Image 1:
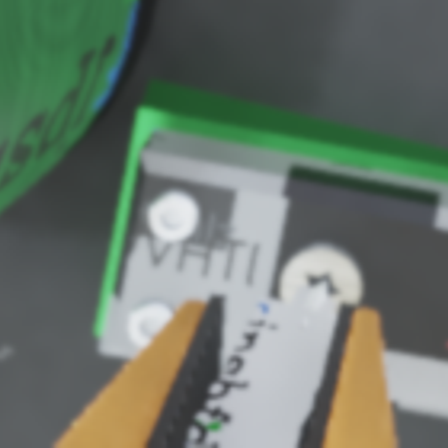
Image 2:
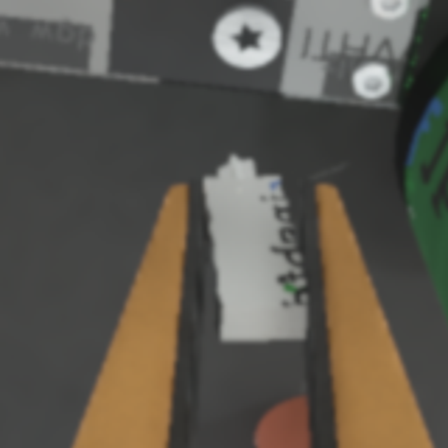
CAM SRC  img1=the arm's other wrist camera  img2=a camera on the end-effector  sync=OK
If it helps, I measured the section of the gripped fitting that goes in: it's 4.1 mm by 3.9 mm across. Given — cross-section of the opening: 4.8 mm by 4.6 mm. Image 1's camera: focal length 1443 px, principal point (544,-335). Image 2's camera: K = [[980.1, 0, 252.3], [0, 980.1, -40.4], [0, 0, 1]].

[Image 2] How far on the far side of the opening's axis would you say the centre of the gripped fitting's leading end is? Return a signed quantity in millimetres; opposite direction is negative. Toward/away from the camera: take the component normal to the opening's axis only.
7.4
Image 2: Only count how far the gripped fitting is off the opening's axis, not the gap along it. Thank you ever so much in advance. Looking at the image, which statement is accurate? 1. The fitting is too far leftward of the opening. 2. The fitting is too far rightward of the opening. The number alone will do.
1
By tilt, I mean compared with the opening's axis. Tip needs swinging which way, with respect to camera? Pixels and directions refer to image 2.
Toward the camera.
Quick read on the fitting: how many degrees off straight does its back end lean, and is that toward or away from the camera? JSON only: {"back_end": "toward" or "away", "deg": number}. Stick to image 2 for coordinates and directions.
{"back_end": "toward", "deg": 4.7}
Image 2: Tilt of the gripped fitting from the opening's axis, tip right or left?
left
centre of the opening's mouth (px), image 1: (320,288)
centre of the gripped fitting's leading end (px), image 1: (315,299)
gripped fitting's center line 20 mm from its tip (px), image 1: (253,431)
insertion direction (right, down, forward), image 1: [-0.02, -0.05, 1.00]
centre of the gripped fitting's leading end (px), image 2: (236,168)
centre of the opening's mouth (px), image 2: (247,38)
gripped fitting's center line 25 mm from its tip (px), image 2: (264,320)
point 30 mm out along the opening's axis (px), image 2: (246,191)
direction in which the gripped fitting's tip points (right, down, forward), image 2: [-0.12, -0.37, 0.92]
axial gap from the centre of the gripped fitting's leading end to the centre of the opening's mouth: 17.0 mm
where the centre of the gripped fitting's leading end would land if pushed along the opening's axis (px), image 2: (238,87)
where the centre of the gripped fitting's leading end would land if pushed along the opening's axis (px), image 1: (336,222)
